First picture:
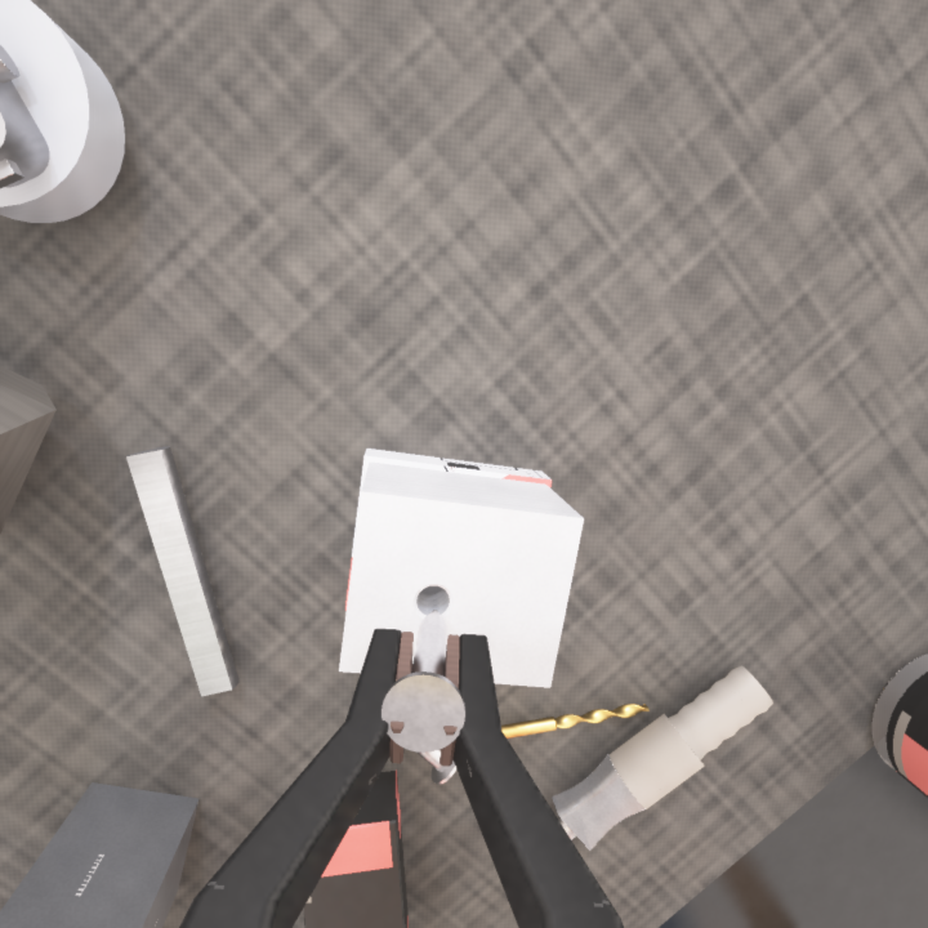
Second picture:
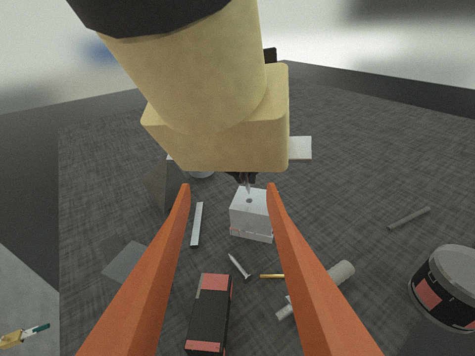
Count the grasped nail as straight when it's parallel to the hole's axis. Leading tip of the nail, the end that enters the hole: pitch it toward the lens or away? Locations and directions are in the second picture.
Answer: Away
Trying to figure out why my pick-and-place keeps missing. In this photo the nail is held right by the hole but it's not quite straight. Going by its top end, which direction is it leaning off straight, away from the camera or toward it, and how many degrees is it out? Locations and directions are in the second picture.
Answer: Away from the camera, 4°
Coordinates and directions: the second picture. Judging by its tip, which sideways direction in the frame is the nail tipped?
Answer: Right
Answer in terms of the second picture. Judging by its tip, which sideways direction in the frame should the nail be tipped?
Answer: Left
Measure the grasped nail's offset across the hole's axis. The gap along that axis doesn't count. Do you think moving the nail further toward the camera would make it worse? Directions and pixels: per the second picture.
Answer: No
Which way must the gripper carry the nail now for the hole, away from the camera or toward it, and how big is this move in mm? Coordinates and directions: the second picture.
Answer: Toward the camera, 1.9 mm.
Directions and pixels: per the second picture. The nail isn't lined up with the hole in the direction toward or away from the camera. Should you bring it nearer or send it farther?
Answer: Nearer
